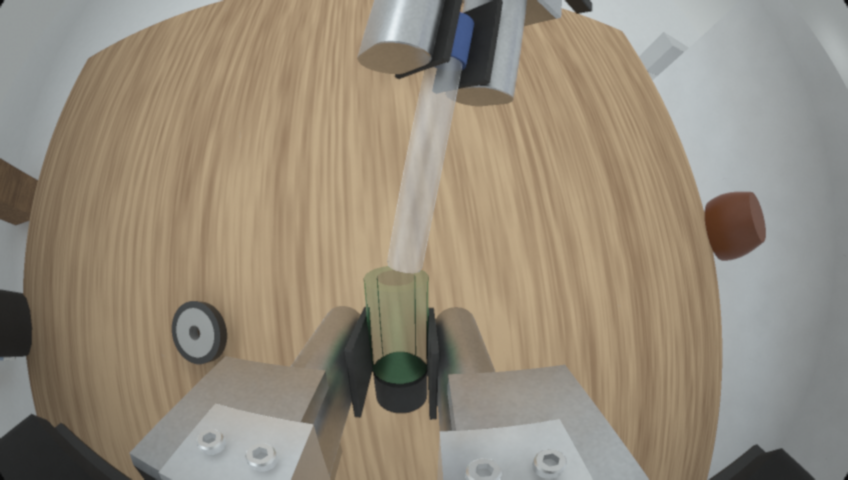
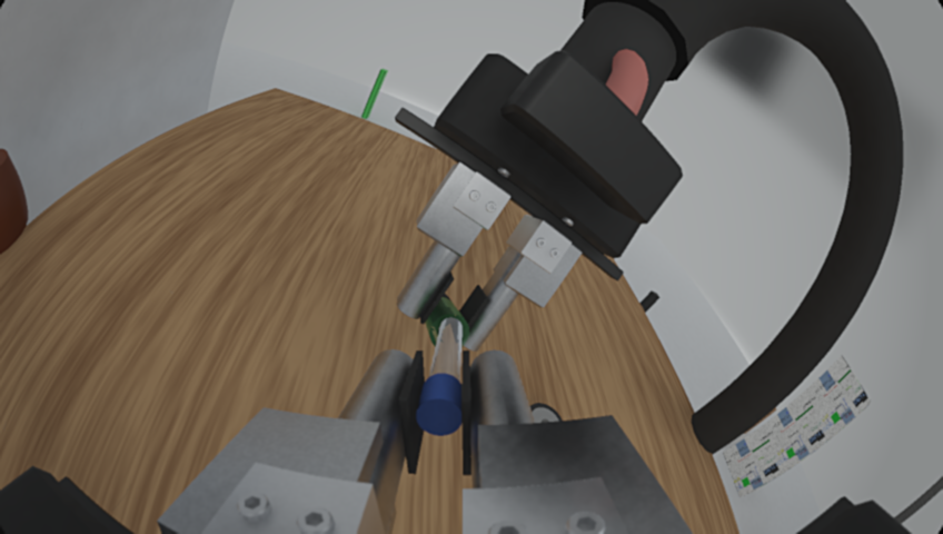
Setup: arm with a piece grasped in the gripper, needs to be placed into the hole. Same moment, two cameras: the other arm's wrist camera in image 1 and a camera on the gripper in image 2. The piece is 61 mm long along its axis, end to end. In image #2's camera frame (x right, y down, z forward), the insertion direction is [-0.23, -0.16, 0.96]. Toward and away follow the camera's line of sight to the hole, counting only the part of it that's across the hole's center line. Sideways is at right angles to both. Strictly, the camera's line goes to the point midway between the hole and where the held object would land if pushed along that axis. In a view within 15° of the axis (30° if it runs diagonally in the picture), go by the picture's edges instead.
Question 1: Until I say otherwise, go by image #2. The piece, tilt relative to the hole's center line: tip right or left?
right
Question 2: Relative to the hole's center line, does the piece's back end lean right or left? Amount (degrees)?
left, 11.2 degrees
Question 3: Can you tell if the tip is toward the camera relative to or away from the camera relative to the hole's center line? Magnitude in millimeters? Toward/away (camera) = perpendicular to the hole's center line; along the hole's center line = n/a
toward, 3.7 mm
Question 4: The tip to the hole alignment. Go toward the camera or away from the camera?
away
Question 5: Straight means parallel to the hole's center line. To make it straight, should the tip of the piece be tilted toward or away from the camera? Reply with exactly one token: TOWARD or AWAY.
TOWARD
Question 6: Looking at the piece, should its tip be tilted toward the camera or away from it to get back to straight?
toward
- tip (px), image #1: [404, 267]
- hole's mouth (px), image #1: [396, 277]
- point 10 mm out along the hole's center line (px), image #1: [394, 238]
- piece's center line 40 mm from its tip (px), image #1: [437, 97]
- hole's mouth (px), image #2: [449, 333]
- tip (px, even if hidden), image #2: [451, 327]
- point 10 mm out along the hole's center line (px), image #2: [454, 342]
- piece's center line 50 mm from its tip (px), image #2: [442, 392]
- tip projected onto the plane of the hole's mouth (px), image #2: [449, 323]
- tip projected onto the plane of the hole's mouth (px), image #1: [404, 283]
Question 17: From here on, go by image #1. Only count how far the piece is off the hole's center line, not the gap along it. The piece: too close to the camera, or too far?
Too close
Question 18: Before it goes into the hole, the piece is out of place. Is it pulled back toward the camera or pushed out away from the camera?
Pulled back
